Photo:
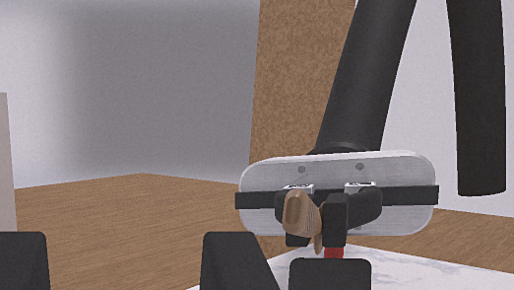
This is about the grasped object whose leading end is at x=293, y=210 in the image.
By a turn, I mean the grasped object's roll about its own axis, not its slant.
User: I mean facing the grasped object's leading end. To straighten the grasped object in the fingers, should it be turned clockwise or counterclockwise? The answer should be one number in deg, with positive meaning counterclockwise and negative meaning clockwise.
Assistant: +6
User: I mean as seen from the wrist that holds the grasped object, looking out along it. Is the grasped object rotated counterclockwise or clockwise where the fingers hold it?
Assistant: Counterclockwise
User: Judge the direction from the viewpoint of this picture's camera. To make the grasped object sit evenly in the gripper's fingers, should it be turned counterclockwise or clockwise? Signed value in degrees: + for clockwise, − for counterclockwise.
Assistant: -6
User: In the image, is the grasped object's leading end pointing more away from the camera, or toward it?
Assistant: Toward
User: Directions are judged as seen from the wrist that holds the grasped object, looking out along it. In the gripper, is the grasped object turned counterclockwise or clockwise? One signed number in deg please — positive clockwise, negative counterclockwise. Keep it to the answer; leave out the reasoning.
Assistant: -6
